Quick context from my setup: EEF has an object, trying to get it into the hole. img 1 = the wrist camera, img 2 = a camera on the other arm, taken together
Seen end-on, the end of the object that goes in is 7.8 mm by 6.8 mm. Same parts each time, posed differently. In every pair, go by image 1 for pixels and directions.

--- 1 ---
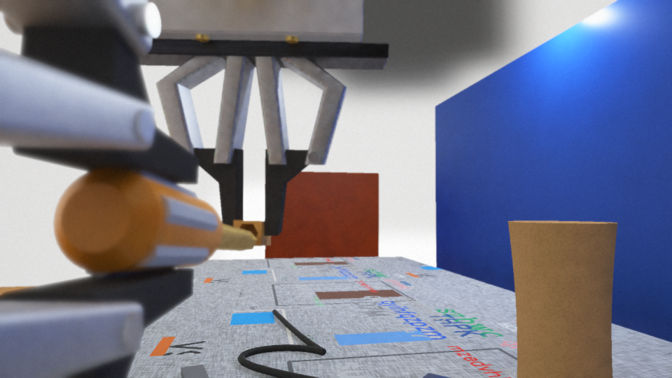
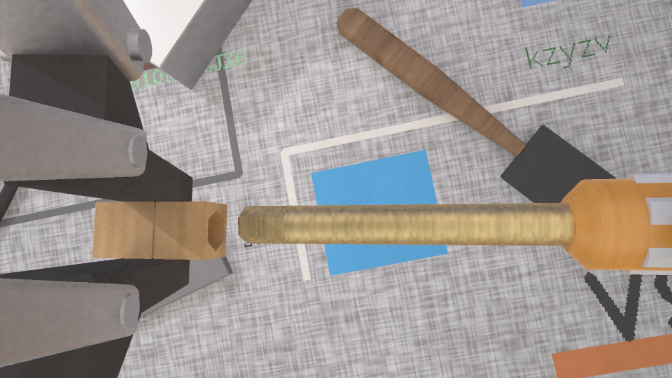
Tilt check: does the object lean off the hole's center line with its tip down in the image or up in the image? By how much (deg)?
down, 2 degrees
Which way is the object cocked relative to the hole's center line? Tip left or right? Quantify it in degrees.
0 degrees
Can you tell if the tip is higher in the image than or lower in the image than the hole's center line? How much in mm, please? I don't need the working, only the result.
lower, 3.1 mm
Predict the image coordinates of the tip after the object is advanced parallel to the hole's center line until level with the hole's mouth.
(250,241)

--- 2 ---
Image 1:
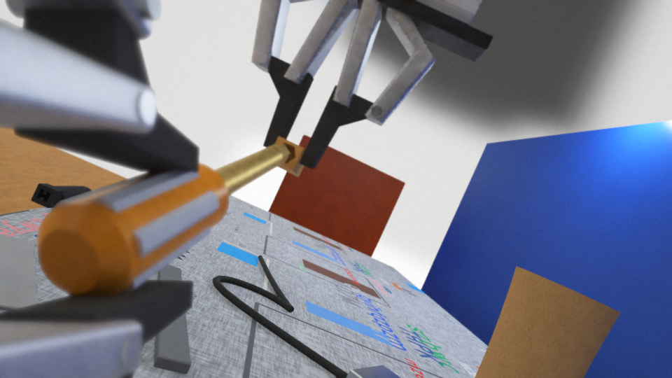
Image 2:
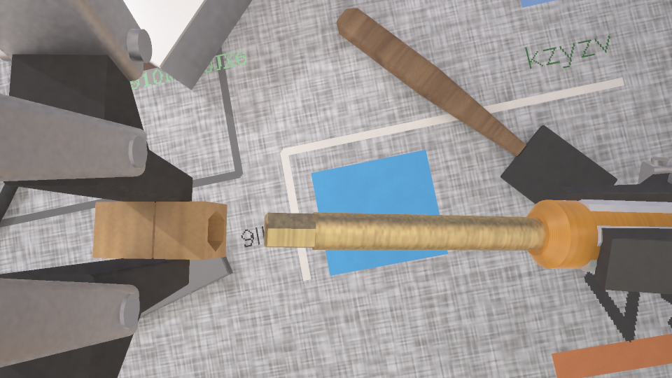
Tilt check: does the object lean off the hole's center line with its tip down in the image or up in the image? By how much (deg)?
up, 19 degrees
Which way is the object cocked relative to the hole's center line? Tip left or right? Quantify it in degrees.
right, 9 degrees
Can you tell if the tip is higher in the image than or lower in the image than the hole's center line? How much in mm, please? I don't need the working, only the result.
lower, 1.6 mm
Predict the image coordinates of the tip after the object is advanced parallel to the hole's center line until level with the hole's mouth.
(283,157)
